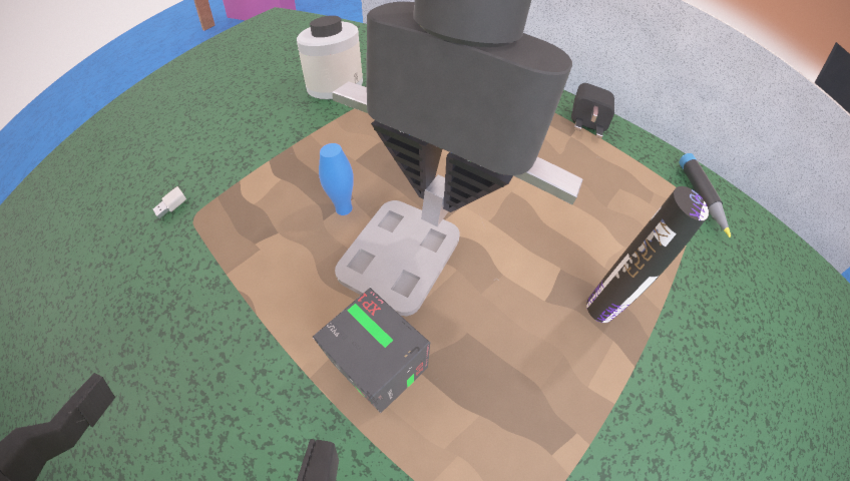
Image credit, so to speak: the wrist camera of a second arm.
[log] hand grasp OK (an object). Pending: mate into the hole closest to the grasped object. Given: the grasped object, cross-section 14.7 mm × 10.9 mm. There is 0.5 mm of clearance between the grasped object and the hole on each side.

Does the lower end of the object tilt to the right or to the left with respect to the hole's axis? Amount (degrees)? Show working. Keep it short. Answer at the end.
Lower end at x=435, y=215
20 mm back along its center line: x=439, y=192
If it were straight, that would be at x=436, y=192
The difference has a component of 2.7 px to the right
At about 1.81 px/mm, that's 2.7 / 1.81 = 1.5 mm
Its upper end leans asin(1.5 / 20) = 4° that way, so its lower end points to the left
Answer: 4 degrees left
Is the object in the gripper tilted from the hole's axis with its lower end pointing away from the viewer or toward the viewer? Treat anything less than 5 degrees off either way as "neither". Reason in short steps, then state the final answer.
Lower end at x=435, y=215
20 mm back along its center line: x=439, y=192
If it were straight, that would be at x=436, y=192
The difference has a component of 0.5 px away from the viewer
At about 1.33 px/mm, that's 0.5 / 1.33 = 0.4 mm
Its upper end leans asin(0.4 / 20) = 1° that way, so its lower end points toward the viewer
Answer: neither
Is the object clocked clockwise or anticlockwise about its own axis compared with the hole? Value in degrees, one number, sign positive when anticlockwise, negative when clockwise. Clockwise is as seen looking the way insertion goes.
-2
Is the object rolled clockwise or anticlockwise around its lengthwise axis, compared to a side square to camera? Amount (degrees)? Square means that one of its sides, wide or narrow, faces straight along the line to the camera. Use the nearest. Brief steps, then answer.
Across its lower end, its midline runs from x=427, y=211 to x=443, y=219
Square to the camera, that would run from x=426, y=213 to x=444, y=216
So it's rolled about 21° clockwise
Answer: 21 degrees clockwise
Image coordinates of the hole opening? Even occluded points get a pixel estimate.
x=433, y=240
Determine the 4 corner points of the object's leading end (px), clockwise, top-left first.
x=433, y=203, x=448, y=211, x=437, y=227, x=420, y=219
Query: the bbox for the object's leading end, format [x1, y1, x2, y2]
[420, 203, 448, 227]
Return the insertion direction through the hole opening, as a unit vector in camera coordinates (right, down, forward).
[-0.02, 0.57, 0.82]
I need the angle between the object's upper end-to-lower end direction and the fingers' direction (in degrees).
0
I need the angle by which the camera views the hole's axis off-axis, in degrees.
35
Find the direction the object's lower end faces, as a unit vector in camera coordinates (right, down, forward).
[-0.09, 0.58, 0.81]
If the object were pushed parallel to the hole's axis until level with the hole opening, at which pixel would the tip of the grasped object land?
x=433, y=240
